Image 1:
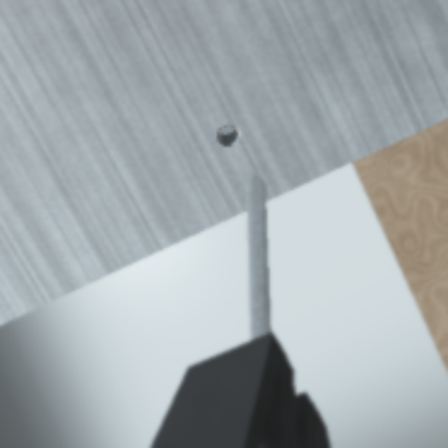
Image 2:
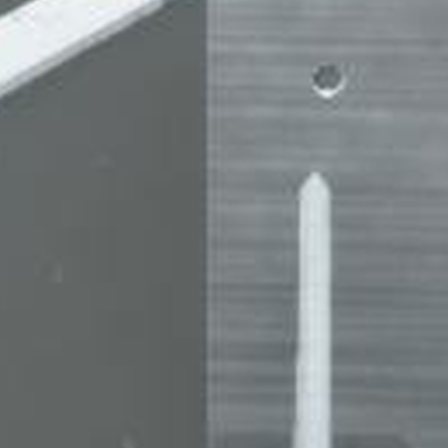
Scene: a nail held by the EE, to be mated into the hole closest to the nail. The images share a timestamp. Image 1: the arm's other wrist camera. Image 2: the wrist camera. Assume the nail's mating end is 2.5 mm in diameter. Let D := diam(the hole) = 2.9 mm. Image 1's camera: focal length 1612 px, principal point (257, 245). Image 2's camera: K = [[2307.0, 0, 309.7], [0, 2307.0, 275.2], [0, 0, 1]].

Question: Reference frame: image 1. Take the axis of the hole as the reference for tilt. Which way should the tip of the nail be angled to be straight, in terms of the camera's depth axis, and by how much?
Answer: Away from the camera, 2°
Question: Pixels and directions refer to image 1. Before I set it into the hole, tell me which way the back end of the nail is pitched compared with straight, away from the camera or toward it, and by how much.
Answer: Away from the camera by 2°
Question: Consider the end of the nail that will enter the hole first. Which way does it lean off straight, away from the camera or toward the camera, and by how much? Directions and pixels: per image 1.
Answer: Toward the camera, 2°
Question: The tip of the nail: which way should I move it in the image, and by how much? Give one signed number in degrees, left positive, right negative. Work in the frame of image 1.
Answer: 5°
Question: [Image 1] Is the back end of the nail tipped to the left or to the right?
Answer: left
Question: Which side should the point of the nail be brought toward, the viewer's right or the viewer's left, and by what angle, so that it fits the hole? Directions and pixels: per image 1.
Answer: The viewer's left, 5°
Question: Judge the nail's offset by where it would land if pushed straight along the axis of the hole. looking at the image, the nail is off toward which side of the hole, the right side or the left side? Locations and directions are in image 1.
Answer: the right side
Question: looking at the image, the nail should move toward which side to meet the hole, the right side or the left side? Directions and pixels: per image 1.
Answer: the left side
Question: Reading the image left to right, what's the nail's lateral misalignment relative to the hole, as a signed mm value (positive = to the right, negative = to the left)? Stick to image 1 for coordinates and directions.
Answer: +2.5 mm
